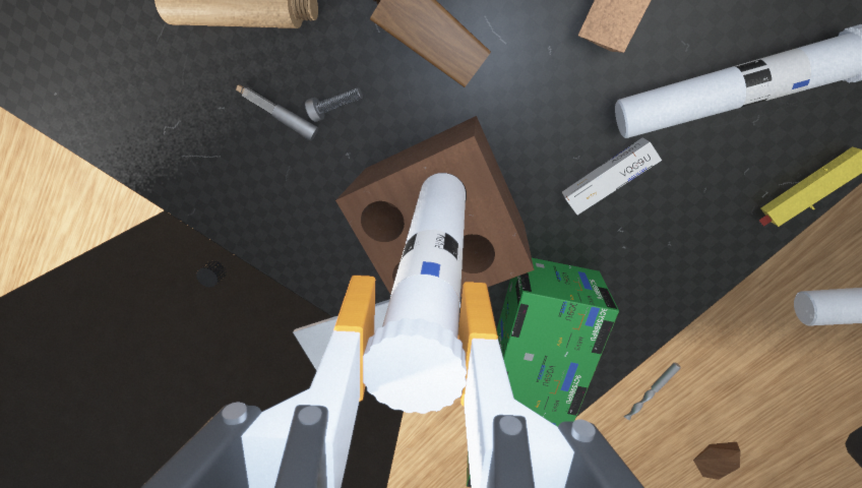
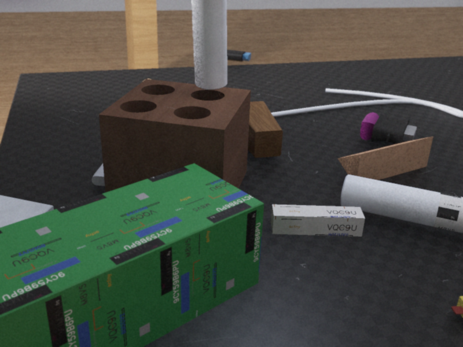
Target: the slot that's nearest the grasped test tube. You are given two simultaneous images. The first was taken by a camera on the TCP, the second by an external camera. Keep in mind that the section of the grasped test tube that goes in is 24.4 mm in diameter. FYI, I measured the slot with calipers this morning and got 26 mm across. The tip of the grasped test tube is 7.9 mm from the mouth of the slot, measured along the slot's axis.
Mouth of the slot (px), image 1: (443, 195)
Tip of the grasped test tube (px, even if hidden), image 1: (443, 193)
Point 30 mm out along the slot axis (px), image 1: (438, 213)
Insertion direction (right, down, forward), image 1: [0.10, -0.40, 0.91]
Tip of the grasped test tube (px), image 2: (211, 84)
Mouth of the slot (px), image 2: (207, 95)
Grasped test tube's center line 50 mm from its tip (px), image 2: (209, 18)
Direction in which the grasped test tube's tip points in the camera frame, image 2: [0.00, 0.86, 0.52]
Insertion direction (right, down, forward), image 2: [-0.04, 0.89, 0.45]
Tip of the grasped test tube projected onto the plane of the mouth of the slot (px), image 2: (211, 94)
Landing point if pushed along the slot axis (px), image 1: (444, 189)

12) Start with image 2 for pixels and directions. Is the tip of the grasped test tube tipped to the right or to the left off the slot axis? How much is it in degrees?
Right, 2°

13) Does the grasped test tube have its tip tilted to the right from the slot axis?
Yes

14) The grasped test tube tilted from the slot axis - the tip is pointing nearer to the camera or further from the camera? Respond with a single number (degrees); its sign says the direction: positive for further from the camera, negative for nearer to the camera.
4

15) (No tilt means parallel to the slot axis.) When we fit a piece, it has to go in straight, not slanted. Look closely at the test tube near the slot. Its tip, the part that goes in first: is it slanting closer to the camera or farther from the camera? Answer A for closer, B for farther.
B

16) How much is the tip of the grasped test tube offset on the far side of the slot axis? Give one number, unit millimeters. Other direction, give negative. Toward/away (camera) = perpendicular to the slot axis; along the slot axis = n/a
2

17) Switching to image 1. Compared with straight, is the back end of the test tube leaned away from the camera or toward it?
Away from the camera

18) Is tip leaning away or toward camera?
toward

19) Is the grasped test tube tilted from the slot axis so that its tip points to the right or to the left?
Left
